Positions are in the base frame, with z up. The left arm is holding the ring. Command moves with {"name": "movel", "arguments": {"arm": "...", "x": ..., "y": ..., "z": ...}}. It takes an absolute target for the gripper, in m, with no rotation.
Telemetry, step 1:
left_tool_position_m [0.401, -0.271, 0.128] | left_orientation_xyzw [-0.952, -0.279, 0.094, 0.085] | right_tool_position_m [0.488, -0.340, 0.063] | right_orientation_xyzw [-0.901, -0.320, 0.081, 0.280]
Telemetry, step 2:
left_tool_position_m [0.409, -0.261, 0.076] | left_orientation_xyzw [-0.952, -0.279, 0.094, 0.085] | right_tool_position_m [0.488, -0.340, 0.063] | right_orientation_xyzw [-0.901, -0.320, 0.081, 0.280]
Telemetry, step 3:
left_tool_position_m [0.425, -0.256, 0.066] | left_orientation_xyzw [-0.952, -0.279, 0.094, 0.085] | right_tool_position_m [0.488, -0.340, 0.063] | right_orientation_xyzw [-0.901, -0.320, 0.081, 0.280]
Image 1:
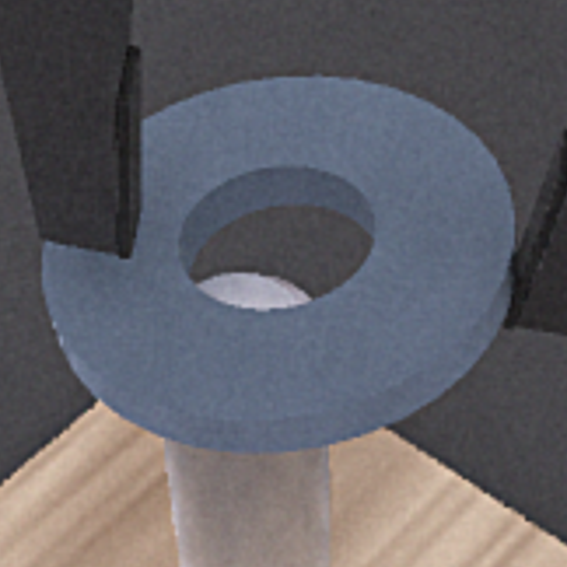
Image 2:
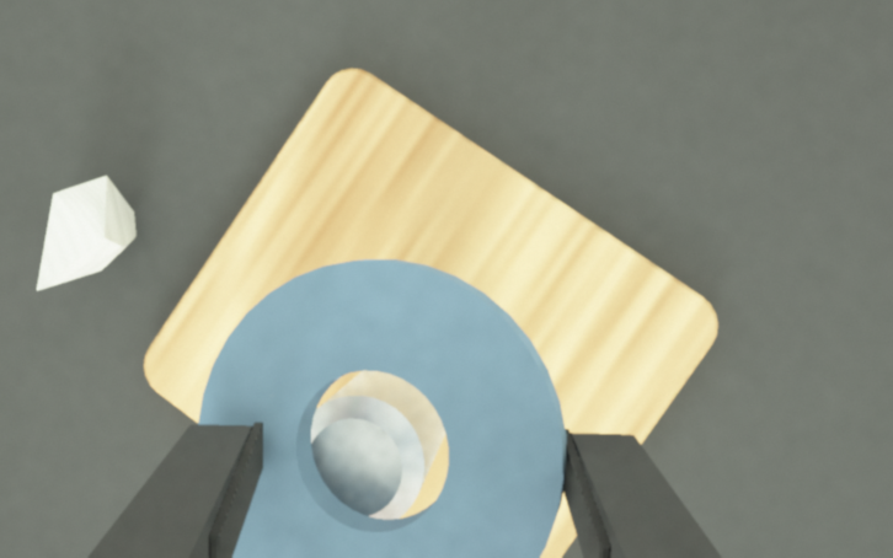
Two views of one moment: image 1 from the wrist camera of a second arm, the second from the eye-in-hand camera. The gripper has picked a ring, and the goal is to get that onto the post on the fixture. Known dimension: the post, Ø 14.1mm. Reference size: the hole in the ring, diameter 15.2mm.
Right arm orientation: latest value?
[-0.901, -0.320, 0.081, 0.280]

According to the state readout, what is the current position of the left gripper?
[0.425, -0.256, 0.066]

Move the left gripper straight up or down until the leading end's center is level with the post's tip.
{"name": "movel", "arguments": {"arm": "left", "x": 0.425, "y": -0.256, "z": 0.064}}
